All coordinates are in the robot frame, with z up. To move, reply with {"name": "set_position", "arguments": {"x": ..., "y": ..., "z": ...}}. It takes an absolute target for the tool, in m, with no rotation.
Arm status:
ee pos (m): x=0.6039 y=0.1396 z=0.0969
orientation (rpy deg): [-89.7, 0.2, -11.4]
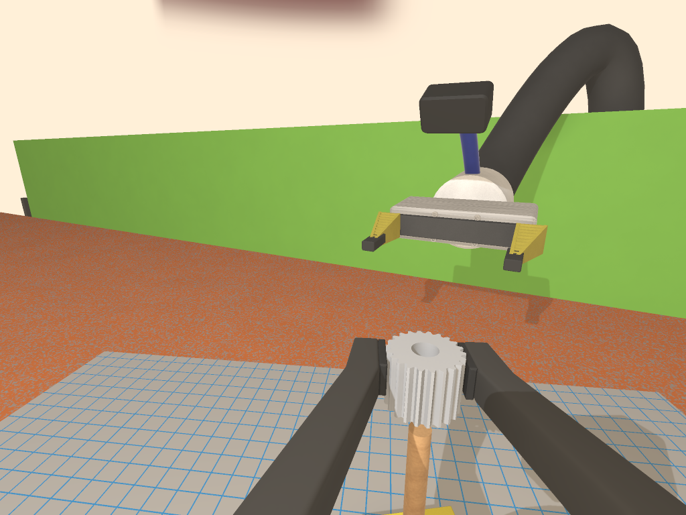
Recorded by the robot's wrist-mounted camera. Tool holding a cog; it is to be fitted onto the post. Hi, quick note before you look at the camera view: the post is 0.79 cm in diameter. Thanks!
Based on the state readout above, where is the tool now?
x=0.6039 y=0.1396 z=0.0969
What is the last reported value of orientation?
[-89.7, 0.2, -11.4]
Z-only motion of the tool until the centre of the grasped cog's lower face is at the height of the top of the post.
{"name": "set_position", "arguments": {"x": 0.6039, "y": 0.1396, "z": 0.0857}}
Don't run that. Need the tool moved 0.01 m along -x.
{"name": "set_position", "arguments": {"x": 0.5939, "y": 0.1396, "z": 0.0969}}
